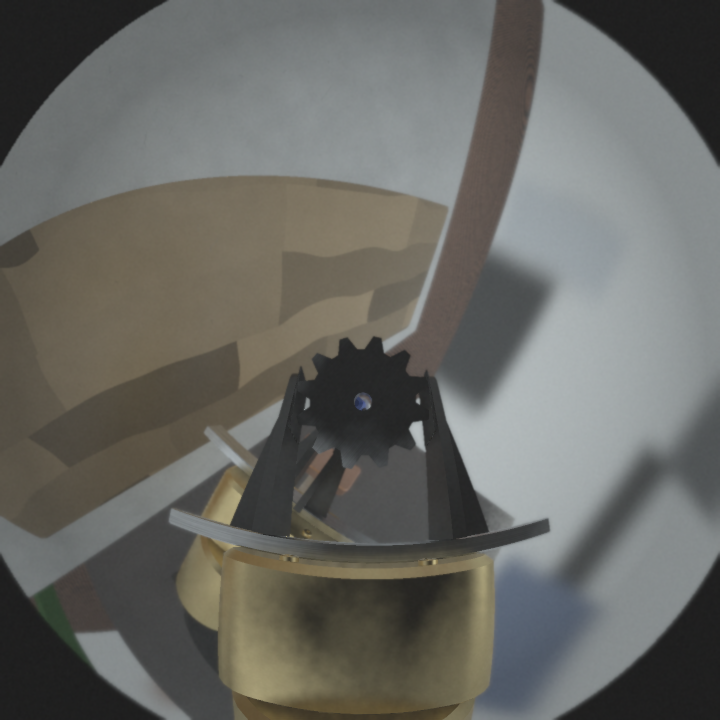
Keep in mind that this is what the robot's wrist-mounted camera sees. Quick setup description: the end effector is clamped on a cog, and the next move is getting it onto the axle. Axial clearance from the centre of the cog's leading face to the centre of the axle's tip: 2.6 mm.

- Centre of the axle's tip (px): [355, 402]
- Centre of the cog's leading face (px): [362, 403]
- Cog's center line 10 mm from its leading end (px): [362, 401]
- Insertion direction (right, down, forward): [0.05, 0.20, 0.98]
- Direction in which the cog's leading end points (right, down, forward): [0.01, 0.22, 0.97]
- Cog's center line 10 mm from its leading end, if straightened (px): [361, 402]
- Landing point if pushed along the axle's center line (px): [363, 403]
